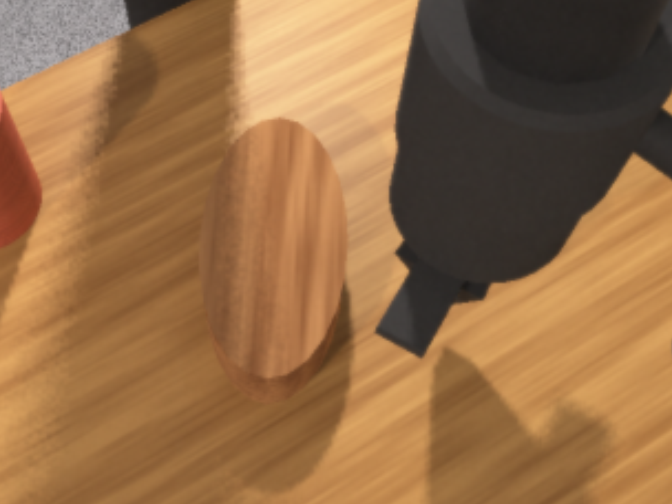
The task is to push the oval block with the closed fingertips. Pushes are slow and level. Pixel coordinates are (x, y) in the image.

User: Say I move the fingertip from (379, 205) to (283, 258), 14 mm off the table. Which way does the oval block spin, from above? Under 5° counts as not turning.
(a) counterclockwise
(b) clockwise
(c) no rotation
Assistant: c
